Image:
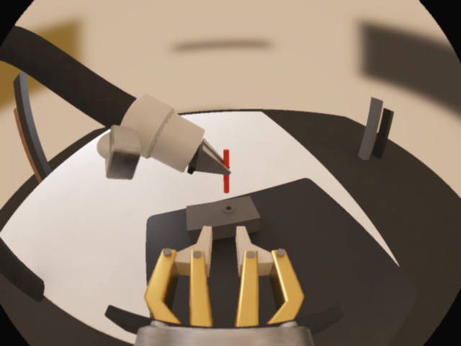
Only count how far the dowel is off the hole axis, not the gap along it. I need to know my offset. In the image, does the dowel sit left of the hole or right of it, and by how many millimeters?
Left of it, 2.1 mm

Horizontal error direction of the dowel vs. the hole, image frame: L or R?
L

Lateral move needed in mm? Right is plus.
2.1 mm

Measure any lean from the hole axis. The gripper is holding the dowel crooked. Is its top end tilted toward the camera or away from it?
away

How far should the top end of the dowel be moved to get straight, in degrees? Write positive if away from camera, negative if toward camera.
-14°

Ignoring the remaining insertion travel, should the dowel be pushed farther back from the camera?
No.

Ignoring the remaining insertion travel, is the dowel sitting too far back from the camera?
Yes.
